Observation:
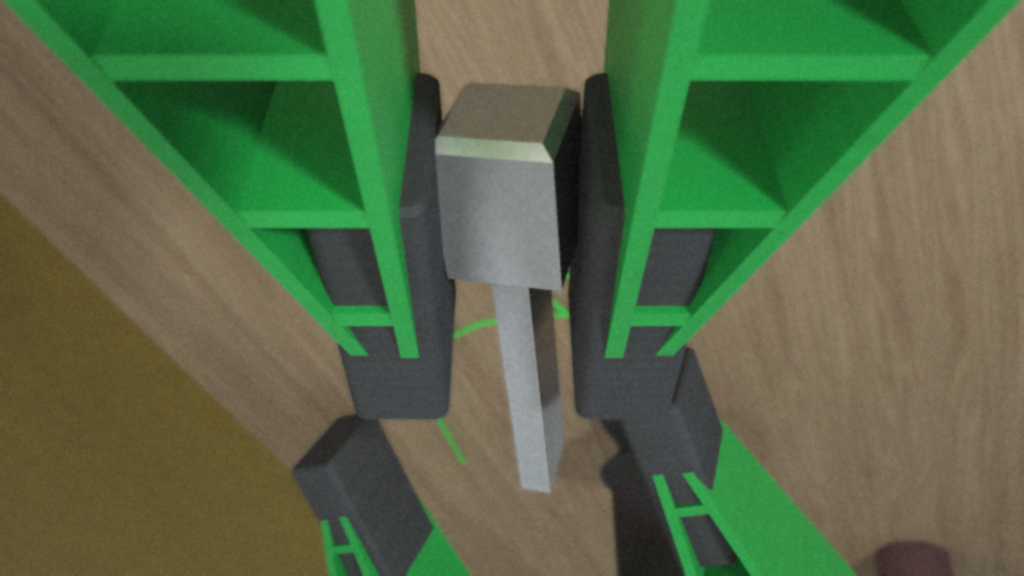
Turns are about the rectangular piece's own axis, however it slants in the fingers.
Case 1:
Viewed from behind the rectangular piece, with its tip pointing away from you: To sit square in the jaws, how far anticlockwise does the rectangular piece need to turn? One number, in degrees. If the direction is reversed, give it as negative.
15
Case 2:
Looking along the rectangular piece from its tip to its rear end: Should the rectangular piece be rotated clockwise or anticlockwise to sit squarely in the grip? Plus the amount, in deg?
15 degrees clockwise
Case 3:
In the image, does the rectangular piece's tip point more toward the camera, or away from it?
Away
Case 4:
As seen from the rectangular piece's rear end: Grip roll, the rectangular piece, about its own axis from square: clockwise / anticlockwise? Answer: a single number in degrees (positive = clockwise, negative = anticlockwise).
15
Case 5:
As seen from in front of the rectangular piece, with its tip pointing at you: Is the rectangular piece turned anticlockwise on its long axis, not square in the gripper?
Yes
